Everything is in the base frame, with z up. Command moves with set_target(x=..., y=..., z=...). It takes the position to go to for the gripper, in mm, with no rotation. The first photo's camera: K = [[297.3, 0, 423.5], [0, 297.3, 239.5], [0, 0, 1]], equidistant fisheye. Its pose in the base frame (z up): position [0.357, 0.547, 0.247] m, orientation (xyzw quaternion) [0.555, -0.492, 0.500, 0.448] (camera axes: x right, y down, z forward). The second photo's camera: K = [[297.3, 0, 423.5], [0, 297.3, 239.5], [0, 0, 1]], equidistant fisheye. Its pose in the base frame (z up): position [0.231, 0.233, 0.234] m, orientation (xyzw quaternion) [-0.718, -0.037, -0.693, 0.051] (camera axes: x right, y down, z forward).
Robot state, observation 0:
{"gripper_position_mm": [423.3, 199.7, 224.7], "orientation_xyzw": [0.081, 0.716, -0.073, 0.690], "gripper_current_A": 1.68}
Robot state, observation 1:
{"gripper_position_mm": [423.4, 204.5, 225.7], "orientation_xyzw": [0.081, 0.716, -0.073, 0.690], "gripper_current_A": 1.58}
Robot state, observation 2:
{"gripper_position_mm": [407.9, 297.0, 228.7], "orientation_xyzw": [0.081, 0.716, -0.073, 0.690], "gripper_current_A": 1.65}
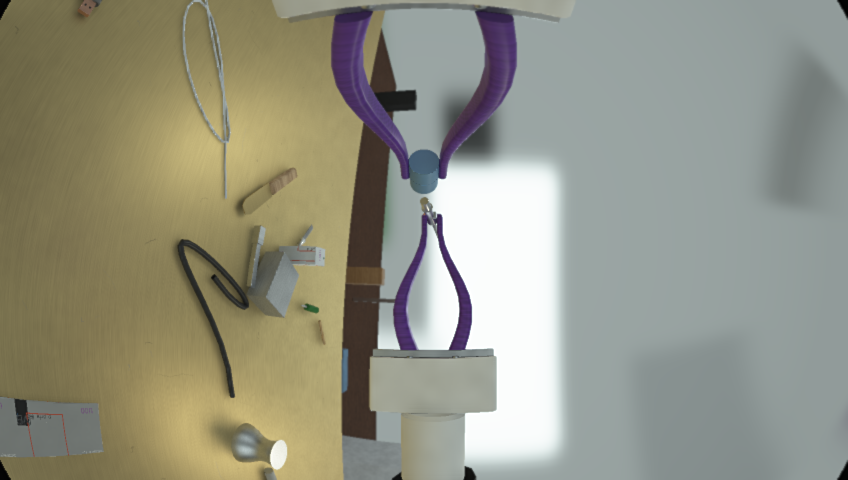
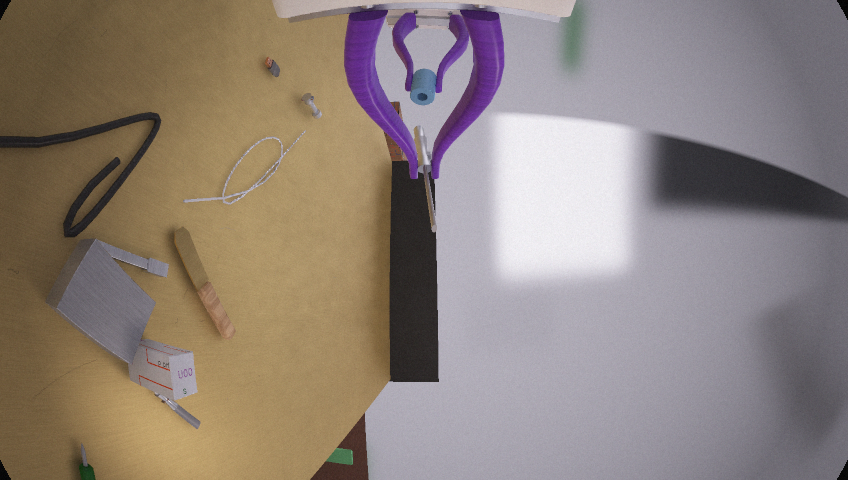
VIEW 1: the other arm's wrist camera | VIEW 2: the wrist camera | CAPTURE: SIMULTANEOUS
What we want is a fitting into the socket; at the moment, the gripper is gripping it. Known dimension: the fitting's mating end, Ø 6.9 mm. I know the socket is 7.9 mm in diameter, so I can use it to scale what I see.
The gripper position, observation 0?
[423.3, 199.7, 224.7]

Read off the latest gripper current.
1.65 A

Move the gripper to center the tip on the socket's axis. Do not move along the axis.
set_target(x=406.0, y=297.5, z=228.6)

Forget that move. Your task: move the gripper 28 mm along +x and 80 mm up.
set_target(x=435.9, y=297.0, z=308.7)
